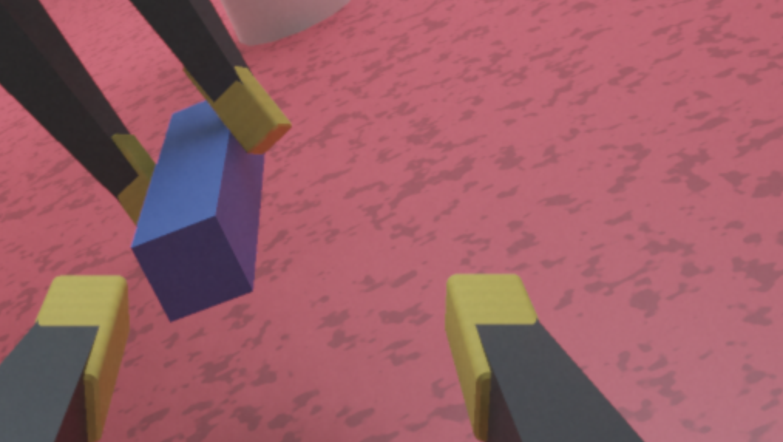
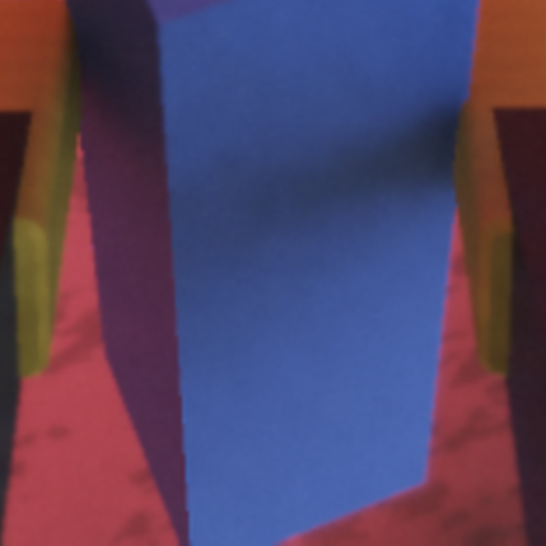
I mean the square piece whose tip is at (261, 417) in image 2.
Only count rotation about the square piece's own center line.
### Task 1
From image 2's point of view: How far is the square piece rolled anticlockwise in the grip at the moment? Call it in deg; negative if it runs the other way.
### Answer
+22

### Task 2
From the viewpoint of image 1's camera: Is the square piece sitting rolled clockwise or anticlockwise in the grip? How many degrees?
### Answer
Clockwise, 22°

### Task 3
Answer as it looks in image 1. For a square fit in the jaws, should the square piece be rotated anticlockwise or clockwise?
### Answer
Anticlockwise

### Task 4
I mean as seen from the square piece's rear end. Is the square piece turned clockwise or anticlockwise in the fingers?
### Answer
Anticlockwise
